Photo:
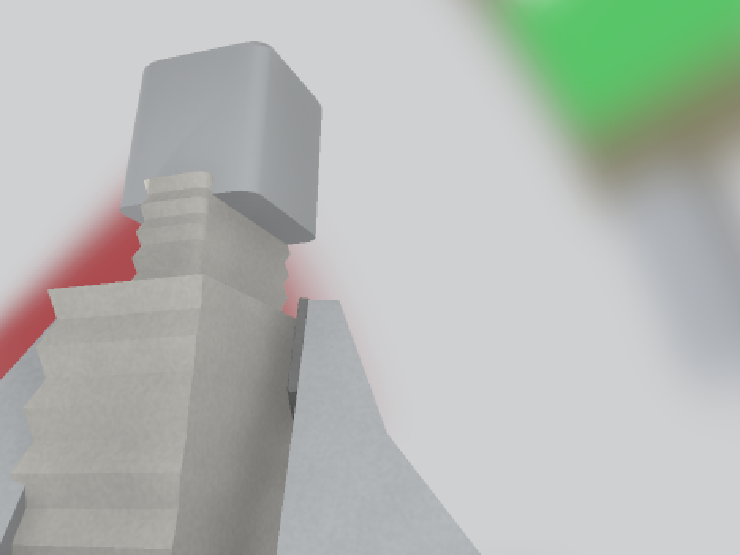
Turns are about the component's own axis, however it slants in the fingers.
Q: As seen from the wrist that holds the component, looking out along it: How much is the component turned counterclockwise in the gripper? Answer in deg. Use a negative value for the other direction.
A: 18.4
